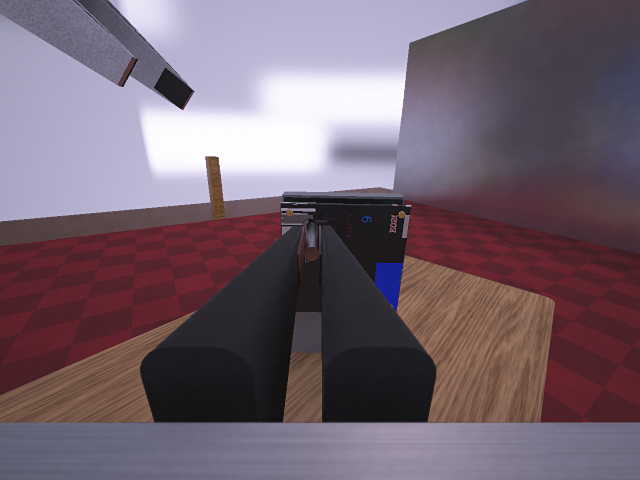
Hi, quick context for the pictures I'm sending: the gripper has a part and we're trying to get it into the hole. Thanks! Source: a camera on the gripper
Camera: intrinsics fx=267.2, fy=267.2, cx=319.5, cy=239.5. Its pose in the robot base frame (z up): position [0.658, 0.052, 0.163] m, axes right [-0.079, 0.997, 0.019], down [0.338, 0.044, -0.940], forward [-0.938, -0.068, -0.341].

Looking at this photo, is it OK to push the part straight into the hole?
Not yet. Tilt the part's rear end 2° left, pivoting on its leading end. Shift the part 1.6 mm left. Then guide it straight in.

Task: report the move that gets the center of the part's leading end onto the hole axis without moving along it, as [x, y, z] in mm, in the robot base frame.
[0.1, -1.6, 0.1]

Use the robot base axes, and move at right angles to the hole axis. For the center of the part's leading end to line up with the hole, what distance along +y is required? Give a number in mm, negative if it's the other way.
-1.6

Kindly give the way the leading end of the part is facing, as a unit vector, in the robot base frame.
[-0.99, -0.11, 0.03]

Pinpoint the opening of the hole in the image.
(309,225)

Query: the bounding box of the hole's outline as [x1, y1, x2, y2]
[303, 219, 315, 231]

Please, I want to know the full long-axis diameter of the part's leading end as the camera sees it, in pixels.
12

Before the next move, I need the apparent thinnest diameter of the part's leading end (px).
11

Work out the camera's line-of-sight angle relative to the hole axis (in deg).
17

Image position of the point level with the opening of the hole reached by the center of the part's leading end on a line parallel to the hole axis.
(311,225)
